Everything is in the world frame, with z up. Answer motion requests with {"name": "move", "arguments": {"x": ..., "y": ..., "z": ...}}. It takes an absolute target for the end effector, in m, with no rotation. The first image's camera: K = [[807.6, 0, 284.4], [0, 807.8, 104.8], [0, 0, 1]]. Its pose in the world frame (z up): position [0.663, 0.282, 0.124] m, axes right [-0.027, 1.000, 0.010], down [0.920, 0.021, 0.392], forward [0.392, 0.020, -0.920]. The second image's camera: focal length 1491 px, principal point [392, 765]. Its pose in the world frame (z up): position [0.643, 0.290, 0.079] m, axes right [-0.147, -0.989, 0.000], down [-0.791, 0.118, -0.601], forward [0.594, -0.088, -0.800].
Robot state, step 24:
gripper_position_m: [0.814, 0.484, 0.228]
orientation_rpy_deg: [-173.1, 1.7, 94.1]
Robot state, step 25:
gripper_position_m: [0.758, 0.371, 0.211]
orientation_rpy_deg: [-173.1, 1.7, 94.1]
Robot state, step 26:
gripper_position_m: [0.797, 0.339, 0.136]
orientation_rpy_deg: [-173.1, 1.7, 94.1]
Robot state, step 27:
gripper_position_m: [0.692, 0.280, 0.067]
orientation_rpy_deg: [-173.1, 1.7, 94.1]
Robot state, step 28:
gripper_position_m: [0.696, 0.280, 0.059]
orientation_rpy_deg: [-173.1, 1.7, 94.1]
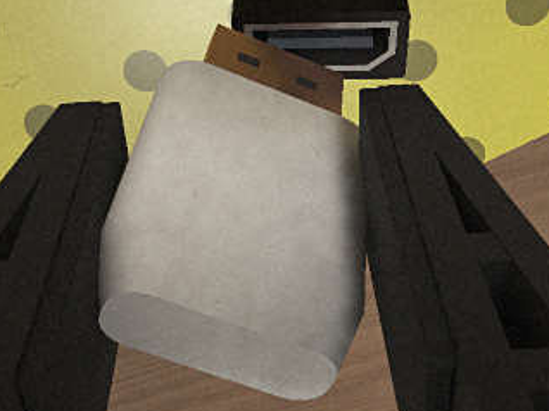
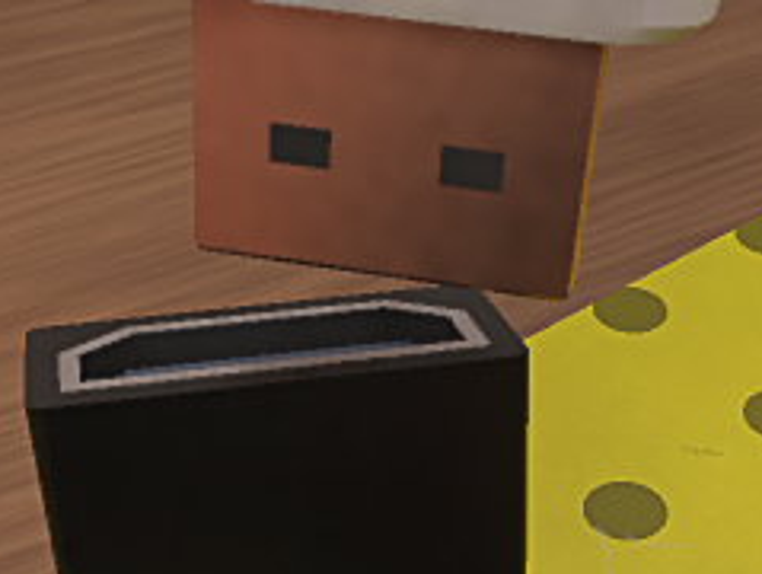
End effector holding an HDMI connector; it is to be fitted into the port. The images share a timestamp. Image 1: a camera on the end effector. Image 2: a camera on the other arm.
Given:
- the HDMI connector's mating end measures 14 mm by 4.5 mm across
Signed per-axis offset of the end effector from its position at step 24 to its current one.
[-0.118, -0.204, -0.169]
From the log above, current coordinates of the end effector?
[0.696, 0.280, 0.059]
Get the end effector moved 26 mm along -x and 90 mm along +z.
{"name": "move", "arguments": {"x": 0.670, "y": 0.280, "z": 0.149}}
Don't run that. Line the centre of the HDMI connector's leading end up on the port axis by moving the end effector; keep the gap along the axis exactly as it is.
{"name": "move", "arguments": {"x": 0.696, "y": 0.285, "z": 0.059}}
